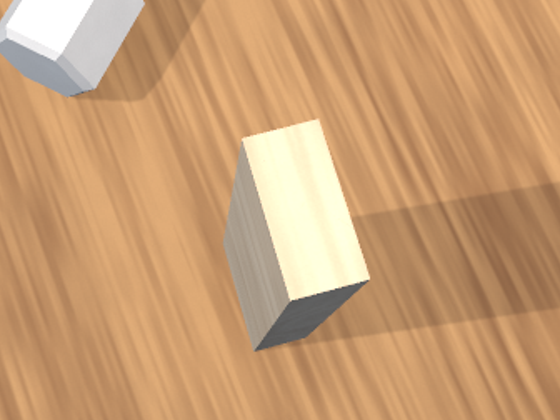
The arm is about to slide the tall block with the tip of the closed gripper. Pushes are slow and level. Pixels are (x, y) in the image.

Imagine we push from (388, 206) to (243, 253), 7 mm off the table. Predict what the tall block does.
It slides, and turns counterclockwise by about 25° (seen from above).
